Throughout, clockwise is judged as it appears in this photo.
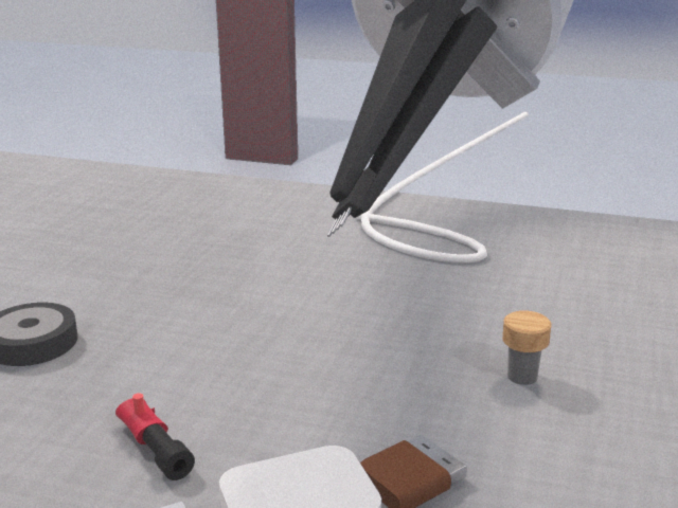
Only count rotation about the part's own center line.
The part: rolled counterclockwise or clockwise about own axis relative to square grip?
counterclockwise
